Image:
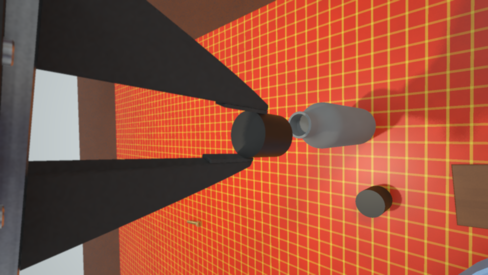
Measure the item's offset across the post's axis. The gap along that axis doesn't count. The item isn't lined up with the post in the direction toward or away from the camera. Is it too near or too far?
Too near

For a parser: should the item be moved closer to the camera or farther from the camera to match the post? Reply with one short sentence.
It should be moved farther from the camera.

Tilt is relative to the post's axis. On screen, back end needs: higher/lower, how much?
Lower, 3°

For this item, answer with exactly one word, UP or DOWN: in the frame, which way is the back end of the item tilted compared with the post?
UP

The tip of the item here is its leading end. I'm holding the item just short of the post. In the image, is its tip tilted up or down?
Down

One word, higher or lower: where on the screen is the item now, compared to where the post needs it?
lower
